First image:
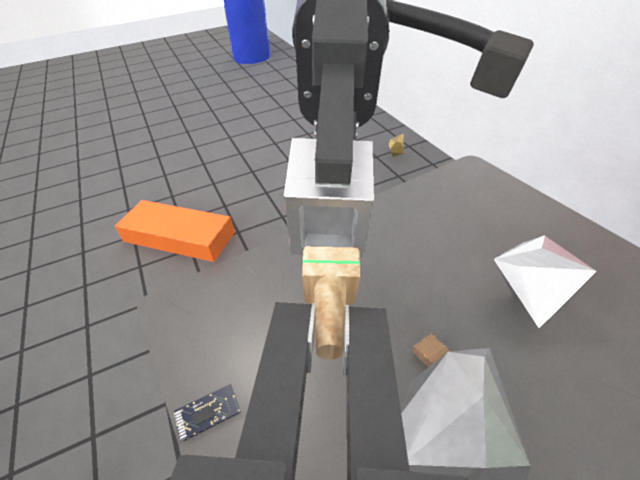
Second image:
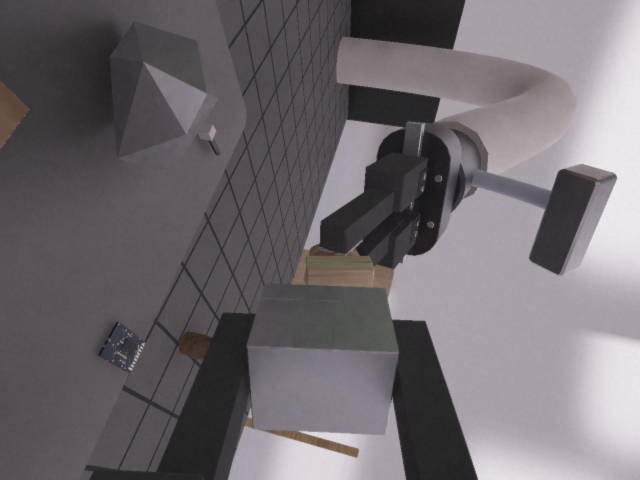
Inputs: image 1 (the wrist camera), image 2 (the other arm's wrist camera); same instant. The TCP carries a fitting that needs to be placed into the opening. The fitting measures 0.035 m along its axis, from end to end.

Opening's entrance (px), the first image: (327,230)
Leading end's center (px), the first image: (330,263)
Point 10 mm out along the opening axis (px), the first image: (326,249)
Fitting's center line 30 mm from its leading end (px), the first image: (329,338)
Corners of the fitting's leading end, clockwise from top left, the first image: (305,246), (357,247), (352,277), (307,276)
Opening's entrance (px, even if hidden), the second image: (323,323)
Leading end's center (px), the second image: (339,290)
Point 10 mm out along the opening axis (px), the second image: (324,308)
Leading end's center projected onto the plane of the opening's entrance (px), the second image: (340,320)
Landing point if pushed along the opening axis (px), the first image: (332,221)

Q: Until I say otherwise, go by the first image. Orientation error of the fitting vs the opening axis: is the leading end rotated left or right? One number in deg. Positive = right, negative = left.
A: -2

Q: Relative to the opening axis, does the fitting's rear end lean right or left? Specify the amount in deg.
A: Right, 2°

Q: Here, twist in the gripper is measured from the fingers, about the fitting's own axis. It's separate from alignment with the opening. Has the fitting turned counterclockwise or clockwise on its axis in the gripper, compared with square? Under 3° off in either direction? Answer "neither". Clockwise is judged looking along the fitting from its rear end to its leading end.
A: neither

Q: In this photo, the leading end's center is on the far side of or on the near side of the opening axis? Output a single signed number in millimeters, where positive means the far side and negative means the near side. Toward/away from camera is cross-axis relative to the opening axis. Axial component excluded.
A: -6.6

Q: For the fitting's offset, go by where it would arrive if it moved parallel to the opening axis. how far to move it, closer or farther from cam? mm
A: farther, 6.6 mm

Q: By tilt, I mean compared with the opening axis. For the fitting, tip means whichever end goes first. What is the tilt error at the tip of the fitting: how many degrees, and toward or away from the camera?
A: 5° toward the camera

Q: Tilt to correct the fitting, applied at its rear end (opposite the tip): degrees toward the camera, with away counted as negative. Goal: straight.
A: 5°

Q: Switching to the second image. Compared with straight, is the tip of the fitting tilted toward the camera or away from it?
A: The tip is tilted 2° away from the camera.

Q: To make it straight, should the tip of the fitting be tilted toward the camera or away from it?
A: The tip should be tilted 2° toward the camera.
